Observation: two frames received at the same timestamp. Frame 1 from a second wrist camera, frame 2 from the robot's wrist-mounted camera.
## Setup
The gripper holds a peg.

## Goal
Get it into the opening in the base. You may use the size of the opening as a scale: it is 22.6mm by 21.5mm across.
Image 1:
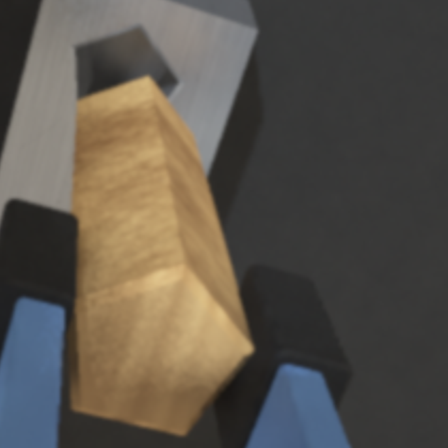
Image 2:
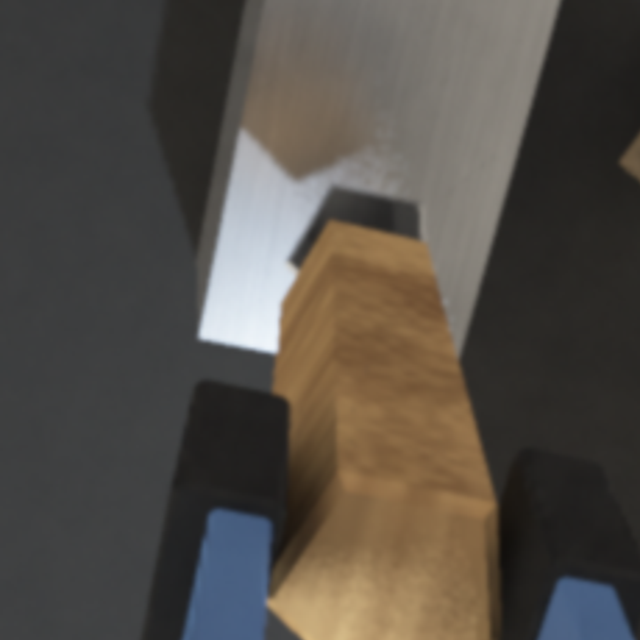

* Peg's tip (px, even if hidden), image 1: [130, 134]
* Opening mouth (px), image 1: [122, 83]
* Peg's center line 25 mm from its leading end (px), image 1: [134, 179]
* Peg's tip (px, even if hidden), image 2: [362, 293]
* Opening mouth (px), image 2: [363, 255]
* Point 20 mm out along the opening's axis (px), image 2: [379, 295]
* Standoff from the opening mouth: 28 mm
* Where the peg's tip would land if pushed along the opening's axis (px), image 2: [342, 237]
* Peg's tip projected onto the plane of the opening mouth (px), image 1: [137, 99]
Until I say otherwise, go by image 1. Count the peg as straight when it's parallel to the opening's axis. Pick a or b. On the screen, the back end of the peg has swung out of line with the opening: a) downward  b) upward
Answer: a
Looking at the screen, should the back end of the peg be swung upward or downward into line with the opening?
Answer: upward
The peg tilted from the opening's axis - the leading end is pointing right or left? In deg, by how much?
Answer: 5° left
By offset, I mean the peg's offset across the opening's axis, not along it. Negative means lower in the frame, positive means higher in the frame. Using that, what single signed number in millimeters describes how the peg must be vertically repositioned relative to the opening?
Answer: +3 mm
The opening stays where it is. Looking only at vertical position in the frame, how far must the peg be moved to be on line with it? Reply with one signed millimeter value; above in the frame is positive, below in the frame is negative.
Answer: +3 mm
